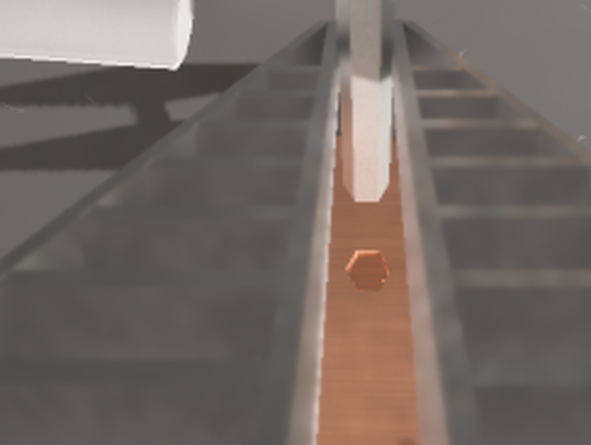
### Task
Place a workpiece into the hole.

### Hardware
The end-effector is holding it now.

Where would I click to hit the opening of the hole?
(367, 269)
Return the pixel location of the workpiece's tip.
(366, 182)
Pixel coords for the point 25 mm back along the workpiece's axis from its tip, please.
(365, 110)
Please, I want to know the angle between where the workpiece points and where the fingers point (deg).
60
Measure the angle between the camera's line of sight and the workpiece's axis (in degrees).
29
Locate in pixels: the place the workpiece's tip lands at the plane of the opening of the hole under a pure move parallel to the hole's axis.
(366, 259)
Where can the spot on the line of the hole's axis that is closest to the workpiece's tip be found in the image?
(367, 194)
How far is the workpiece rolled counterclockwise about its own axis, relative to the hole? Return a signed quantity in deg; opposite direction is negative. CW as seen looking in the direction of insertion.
0
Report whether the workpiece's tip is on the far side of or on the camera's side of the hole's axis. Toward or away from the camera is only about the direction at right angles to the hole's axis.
Far side
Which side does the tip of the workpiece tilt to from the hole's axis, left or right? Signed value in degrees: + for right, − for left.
0
